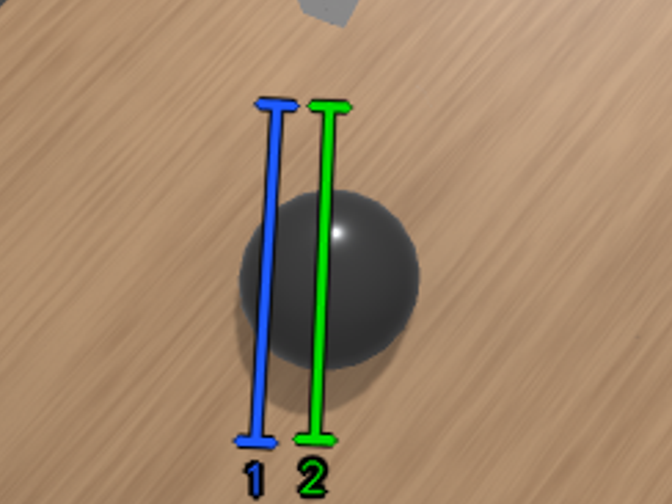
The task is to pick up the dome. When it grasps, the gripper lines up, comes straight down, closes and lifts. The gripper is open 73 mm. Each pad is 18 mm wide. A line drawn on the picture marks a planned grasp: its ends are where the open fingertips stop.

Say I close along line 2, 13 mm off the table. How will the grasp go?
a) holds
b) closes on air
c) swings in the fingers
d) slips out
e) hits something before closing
d
